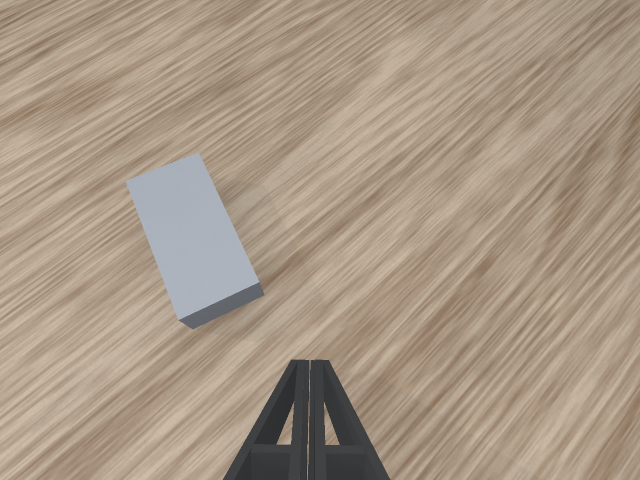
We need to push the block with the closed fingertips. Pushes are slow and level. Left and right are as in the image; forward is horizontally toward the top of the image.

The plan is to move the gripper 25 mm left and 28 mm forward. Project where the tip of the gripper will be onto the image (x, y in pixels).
(222, 269)

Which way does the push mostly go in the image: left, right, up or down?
up

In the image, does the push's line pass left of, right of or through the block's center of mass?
Through it

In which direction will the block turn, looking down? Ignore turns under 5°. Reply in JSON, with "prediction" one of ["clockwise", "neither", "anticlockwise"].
{"prediction": "neither"}
